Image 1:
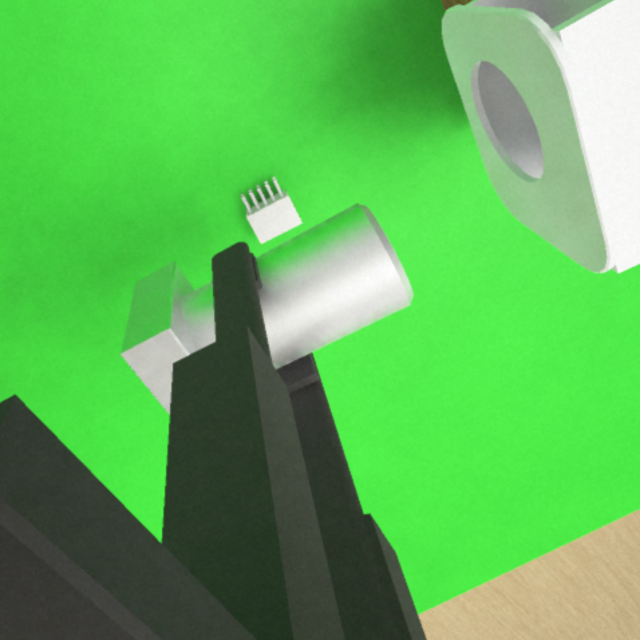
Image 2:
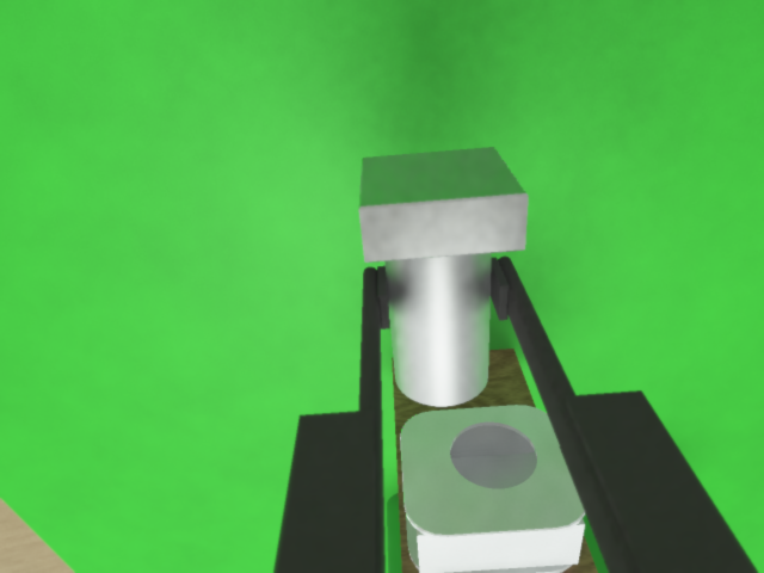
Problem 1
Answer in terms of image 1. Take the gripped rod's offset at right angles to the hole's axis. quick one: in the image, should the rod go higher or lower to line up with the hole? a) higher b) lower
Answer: a

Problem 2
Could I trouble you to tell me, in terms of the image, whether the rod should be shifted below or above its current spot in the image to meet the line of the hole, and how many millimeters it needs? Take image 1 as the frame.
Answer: Above, 14.6 mm

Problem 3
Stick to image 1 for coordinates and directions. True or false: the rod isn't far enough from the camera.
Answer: False

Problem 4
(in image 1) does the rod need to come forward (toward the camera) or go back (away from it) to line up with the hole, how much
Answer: forward, 9.7 mm

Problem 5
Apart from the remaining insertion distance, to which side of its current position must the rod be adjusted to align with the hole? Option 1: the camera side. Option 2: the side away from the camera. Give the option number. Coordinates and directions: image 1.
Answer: 1
